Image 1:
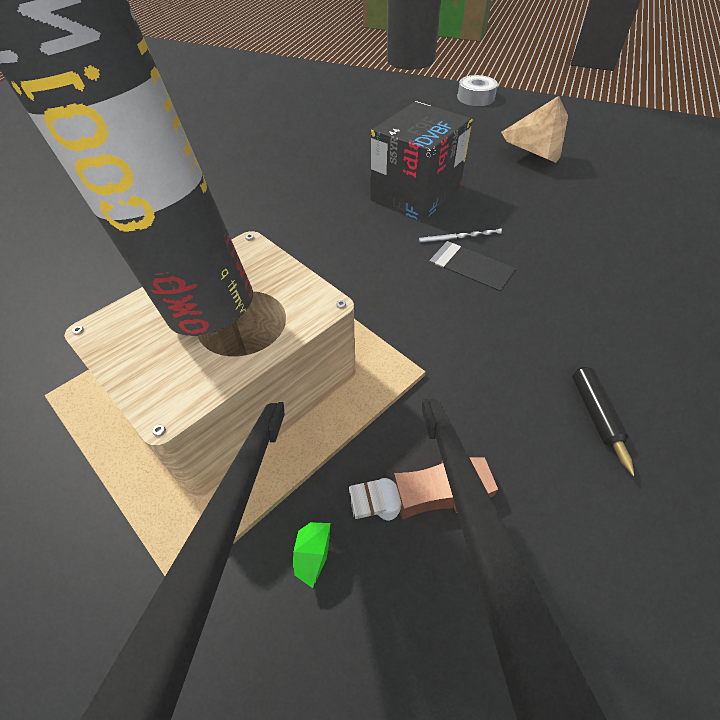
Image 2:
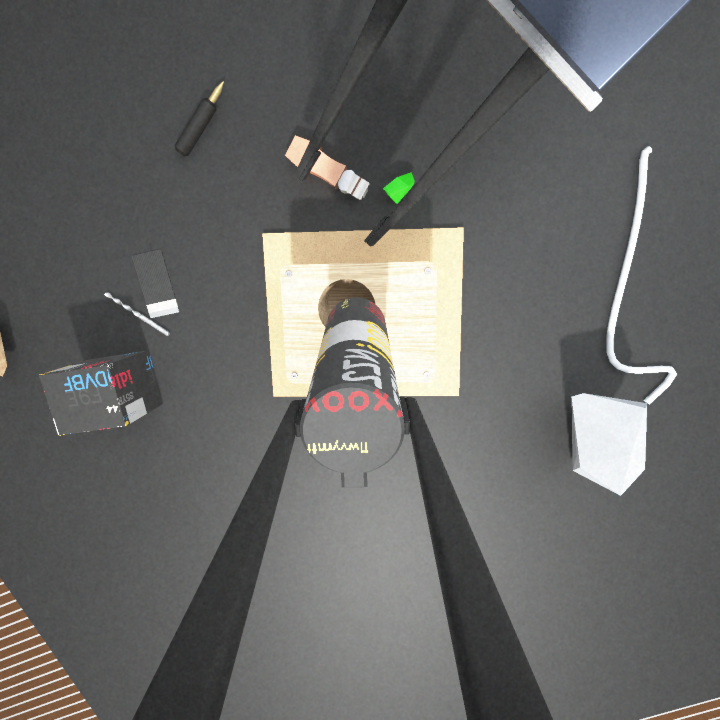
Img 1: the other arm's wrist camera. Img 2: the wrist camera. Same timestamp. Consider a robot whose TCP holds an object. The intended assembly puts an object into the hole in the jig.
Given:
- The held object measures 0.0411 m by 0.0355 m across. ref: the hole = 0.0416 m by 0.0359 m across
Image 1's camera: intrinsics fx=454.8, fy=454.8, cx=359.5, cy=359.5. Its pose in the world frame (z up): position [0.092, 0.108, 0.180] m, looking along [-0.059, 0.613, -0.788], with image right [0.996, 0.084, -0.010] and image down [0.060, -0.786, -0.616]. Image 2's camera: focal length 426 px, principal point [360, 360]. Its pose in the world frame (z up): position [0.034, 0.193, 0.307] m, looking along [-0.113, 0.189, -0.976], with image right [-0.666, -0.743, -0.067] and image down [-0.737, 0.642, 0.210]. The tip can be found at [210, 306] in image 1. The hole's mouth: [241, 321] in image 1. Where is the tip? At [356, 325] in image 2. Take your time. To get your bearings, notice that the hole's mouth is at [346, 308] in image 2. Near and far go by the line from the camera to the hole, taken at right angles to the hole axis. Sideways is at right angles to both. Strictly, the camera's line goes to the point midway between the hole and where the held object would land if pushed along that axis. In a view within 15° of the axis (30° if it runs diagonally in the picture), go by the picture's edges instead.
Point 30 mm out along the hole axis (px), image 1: [223, 263]
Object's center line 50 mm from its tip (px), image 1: [147, 187]
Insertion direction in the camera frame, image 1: [0.01, 0.62, 0.79]
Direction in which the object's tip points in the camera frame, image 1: [0.17, 0.66, 0.73]
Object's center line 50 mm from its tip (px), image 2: [355, 354]
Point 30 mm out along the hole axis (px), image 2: [341, 313]
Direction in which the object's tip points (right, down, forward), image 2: [0.00, -0.36, 0.93]
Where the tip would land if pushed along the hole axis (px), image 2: [357, 324]
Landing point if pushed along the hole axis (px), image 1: [215, 317]
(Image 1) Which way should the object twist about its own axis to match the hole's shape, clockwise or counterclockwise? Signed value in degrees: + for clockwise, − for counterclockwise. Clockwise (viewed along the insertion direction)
0.0
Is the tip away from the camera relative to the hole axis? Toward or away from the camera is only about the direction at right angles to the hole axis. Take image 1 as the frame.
Yes
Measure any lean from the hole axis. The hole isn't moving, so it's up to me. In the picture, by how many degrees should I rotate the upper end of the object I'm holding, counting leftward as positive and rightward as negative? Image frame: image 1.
-6.5°
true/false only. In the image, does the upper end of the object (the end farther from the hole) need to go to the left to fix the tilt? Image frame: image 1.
false
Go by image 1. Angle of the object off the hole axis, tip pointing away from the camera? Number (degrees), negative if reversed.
-7.5
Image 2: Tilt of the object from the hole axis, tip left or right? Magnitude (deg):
Left, 3.6°
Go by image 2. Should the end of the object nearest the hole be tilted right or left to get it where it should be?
right
